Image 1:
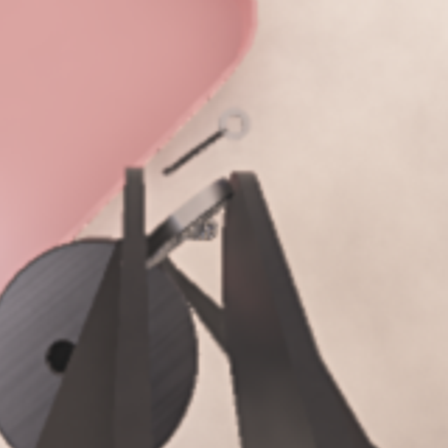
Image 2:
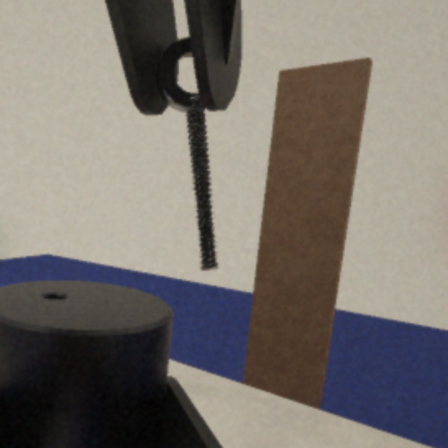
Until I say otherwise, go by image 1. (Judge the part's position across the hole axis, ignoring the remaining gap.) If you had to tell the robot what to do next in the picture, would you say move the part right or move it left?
I'd say move it left.
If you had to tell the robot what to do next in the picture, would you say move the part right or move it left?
I'd say move it left.
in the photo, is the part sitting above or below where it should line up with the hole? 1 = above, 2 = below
1
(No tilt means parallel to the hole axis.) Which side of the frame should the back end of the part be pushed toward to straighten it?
Right
